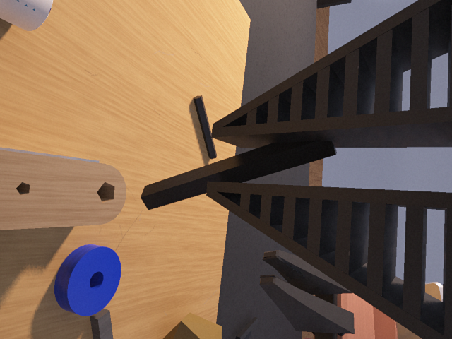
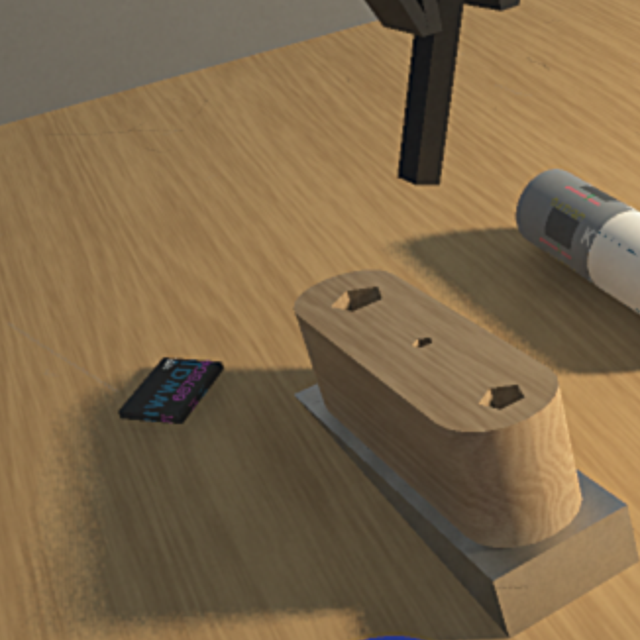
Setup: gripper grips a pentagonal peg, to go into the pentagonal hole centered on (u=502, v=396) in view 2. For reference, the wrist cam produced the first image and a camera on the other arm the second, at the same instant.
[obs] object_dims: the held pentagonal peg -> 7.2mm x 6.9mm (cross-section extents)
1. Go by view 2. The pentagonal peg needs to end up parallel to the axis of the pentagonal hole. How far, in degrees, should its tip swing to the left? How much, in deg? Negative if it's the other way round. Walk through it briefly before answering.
Tip at (419, 179)
20 mm back along its center line: (434, 58)
If it were straight, that would be at (390, 60)
The difference has a component of 43.4 px to the right
At about 6.35 px/mm, that's 43.4 / 6.35 = 6.8 mm
Its back end leans asin(6.8 / 20) = 20° that way, so its tip points to the left
So: -20

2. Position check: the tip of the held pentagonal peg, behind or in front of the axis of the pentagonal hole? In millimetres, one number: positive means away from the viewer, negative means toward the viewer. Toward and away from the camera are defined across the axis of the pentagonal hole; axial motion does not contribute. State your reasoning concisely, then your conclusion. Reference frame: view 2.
View 2: tip at (419, 179), pentagonal hole at (502, 396)
View 1: tip at (149, 198), pentagonal hole at (106, 192)
Let g be the gap along the axis, d the offset away from view 2's camera, and s the offset to the right in view 2
s ≈ -5.1 mm
In view 2 it looks 38.2 mm out along the axis: 0.86 g + 0.51 d + 0.01 s = 38.2
In view 1 it looks 11.7 mm out along the axis: 0.59 g - 0.75 d + 0.3 s = 11.7
Solving: g = 37.5 mm, d = 11.8 mm
So: 11.8

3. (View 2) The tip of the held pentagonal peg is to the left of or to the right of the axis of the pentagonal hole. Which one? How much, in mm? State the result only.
5.1 mm left
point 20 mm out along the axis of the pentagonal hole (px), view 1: (141, 196)
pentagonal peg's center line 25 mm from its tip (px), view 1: (224, 174)
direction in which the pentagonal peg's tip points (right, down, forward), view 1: [-0.88, 0.28, 0.39]
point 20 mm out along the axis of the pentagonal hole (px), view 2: (478, 294)
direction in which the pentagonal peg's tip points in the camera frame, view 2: [-0.16, 0.89, 0.43]
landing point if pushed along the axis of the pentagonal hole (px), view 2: (466, 371)
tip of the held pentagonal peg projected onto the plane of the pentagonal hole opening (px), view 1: (75, 190)

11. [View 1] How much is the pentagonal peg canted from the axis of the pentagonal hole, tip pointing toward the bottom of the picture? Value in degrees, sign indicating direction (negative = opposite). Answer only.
19

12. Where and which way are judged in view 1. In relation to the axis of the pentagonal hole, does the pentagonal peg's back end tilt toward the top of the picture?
yes
